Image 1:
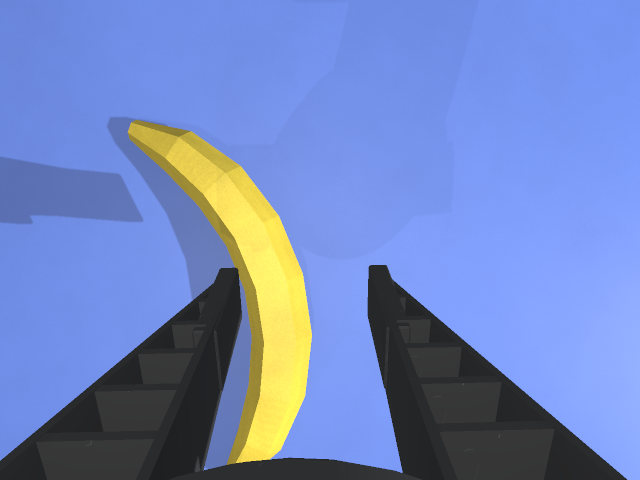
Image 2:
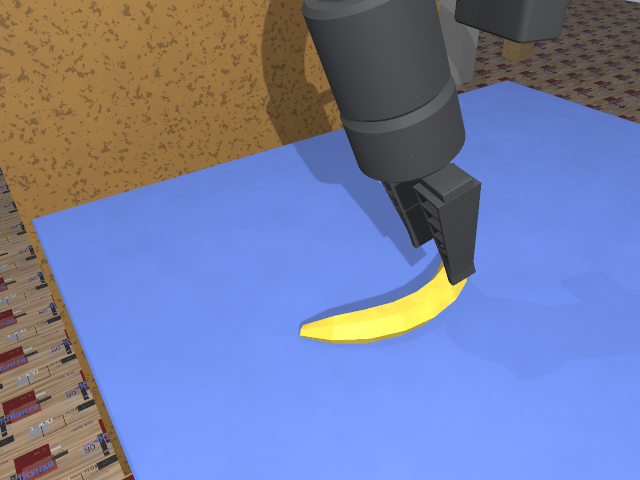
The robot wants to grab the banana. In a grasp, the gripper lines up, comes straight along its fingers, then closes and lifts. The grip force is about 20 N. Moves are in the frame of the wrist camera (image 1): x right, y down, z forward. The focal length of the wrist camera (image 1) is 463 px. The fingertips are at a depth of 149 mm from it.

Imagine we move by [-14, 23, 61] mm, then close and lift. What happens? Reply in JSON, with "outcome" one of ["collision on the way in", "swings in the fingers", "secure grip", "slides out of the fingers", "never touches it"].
{"outcome": "secure grip"}
